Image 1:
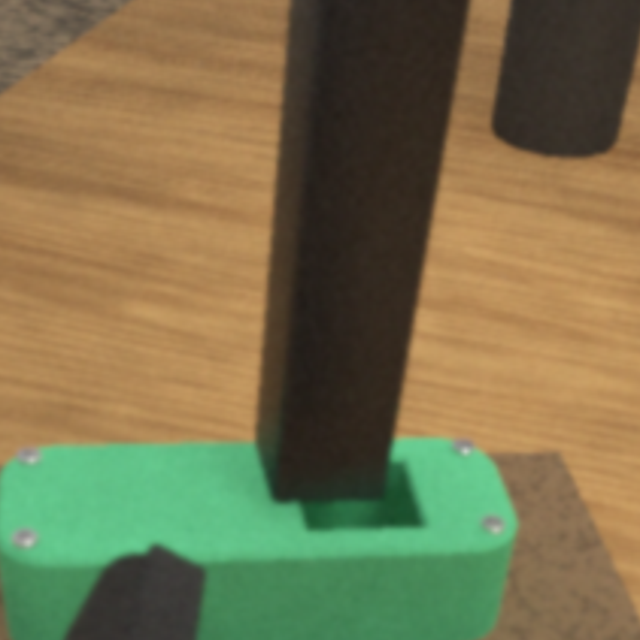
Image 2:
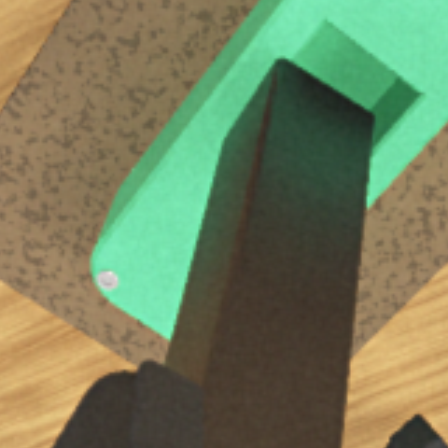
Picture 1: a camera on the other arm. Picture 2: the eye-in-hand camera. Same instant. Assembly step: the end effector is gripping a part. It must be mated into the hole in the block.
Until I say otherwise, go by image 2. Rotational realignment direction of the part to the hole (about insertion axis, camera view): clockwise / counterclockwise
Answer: clockwise
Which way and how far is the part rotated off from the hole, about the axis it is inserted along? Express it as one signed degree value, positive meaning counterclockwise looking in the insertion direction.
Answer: +4.1°
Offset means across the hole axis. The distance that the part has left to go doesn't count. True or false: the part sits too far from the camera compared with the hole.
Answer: True
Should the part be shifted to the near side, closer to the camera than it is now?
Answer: Yes
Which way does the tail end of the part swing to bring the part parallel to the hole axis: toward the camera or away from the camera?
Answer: Away
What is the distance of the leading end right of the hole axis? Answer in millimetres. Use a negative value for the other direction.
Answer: -6
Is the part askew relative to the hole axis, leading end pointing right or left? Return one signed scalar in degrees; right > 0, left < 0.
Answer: -1.4
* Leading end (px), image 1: (318, 468)
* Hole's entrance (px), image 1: (356, 492)
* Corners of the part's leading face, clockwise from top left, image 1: (252, 438), (360, 435), (386, 500), (272, 504)
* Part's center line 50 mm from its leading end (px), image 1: (354, 182)
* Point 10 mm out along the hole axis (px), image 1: (361, 443)
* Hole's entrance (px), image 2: (336, 104)
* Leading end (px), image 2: (298, 131)
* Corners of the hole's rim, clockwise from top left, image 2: (325, 23), (421, 96), (347, 179), (254, 112)
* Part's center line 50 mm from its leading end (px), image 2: (268, 289)
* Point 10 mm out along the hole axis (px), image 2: (330, 133)
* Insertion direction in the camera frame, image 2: [0.14, -0.69, 0.71]
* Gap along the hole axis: 3 mm
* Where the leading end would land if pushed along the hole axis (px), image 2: (300, 122)
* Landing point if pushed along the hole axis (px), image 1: (317, 483)
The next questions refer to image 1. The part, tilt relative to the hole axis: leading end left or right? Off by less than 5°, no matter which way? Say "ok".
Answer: ok
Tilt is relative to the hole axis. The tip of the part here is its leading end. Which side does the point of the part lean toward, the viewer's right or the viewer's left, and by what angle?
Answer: The viewer's left, 2.5°
